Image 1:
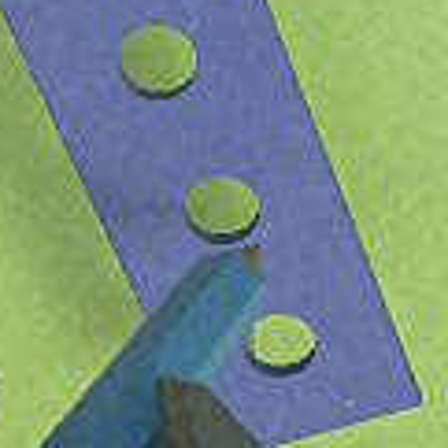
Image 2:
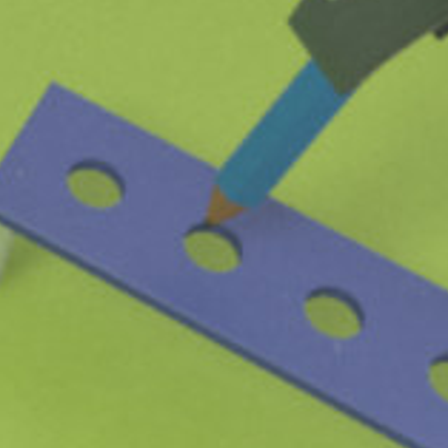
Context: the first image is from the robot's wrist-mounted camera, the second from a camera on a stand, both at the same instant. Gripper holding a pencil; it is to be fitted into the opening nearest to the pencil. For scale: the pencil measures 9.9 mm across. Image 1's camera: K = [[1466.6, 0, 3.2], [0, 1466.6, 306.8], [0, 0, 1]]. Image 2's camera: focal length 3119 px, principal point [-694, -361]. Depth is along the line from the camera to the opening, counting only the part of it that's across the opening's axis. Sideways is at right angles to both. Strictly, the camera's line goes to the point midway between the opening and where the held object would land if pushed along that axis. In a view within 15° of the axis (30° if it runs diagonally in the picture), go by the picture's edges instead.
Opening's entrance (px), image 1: [221, 211]
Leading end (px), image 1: [257, 247]
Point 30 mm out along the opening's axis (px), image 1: [211, 318]
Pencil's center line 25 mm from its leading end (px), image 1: [199, 323]
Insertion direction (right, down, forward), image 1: [0.16, -0.48, 0.86]
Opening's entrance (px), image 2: [213, 246]
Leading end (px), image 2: [205, 227]
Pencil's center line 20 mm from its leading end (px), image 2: [260, 161]
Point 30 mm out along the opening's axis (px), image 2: [255, 154]
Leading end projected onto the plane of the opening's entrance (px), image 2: [191, 258]
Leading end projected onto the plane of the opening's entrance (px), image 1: [258, 214]
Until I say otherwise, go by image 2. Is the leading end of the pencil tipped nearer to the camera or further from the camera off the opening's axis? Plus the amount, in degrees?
11° nearer
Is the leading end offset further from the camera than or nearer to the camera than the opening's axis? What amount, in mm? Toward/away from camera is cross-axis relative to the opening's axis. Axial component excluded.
4 mm nearer
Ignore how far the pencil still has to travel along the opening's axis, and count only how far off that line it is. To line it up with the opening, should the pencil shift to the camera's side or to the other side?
the other side
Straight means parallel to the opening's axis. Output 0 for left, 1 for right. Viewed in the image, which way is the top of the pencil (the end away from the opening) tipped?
1
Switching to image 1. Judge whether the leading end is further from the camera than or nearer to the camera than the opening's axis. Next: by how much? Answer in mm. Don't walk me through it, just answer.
0 mm
